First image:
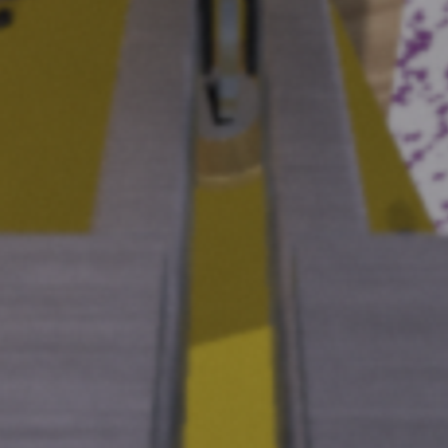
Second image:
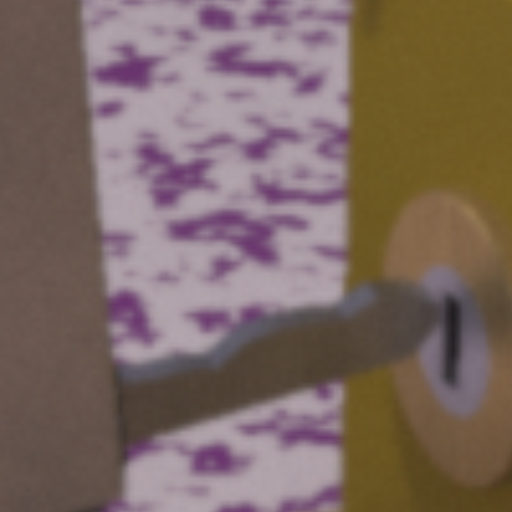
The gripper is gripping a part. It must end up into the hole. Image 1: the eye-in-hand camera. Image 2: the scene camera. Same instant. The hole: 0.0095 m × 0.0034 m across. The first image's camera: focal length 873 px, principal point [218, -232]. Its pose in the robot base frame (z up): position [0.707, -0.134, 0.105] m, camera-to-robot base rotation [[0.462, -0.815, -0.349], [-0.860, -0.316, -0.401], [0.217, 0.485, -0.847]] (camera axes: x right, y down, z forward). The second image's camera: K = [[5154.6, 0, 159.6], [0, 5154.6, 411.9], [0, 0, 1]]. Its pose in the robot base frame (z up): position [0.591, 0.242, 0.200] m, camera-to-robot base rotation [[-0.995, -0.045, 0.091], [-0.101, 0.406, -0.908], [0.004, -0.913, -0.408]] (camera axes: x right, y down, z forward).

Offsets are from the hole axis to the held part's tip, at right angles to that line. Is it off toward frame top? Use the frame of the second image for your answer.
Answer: Yes
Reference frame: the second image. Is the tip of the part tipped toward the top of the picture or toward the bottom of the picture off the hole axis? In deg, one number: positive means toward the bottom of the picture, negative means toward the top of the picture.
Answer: -6
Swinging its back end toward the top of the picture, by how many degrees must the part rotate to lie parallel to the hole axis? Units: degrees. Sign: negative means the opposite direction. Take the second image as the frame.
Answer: +6
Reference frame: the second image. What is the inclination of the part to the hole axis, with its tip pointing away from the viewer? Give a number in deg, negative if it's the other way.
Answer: -8
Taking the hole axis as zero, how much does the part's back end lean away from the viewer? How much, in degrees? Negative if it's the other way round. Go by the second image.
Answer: +8
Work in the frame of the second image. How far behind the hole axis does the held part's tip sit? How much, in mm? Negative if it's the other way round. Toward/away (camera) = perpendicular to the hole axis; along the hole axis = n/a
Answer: -0.5
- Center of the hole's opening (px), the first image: [218, 102]
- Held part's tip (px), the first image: [229, 112]
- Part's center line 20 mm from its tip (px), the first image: [228, 11]
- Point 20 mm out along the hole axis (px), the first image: [211, 18]
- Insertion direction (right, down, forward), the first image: [0.05, 0.86, 0.51]
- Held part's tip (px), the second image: [433, 305]
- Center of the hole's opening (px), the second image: [451, 341]
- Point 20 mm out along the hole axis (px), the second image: [265, 376]
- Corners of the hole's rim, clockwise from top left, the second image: [444, 289], [461, 302], [458, 393], [441, 380]
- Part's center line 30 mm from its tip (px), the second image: [144, 395]
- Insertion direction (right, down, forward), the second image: [0.90, -0.17, 0.40]
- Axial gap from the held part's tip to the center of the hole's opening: 1.4 mm
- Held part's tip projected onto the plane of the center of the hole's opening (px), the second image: [446, 302]
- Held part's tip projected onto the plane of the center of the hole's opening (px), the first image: [229, 117]
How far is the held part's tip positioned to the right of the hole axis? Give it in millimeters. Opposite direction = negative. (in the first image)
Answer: +1.7
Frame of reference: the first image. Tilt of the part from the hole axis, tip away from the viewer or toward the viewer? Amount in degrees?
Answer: Toward, 10 deg
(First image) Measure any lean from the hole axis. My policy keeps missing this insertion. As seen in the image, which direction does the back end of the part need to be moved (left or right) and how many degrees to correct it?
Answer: Left, 3 degrees
